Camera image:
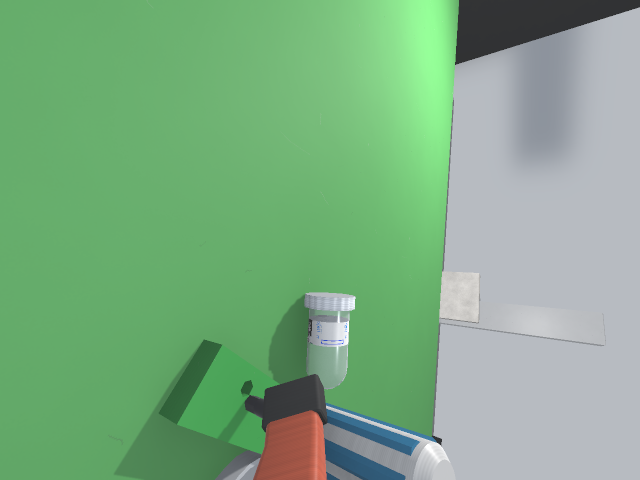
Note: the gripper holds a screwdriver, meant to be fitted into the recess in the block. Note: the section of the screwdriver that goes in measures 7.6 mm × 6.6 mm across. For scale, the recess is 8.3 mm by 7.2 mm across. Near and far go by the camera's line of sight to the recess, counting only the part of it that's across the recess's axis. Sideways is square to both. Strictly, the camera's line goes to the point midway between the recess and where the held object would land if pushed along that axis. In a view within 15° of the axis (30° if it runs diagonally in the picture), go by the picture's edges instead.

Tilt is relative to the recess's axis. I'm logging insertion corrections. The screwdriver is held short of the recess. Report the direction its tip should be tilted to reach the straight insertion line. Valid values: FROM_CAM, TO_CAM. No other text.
TO_CAM
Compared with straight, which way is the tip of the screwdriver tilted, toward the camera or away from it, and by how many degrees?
Away from the camera, 18°
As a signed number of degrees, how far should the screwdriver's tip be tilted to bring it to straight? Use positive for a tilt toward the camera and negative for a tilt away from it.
+18°
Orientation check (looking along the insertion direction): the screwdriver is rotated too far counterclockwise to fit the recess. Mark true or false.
False
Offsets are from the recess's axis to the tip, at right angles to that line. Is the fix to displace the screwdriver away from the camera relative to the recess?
No
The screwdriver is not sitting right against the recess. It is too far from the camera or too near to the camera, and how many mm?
Too far from the camera, by 5.4 mm.
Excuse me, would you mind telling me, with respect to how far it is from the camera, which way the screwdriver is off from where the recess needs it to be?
Too far from the camera
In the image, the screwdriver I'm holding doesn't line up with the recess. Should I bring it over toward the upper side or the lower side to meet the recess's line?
upper
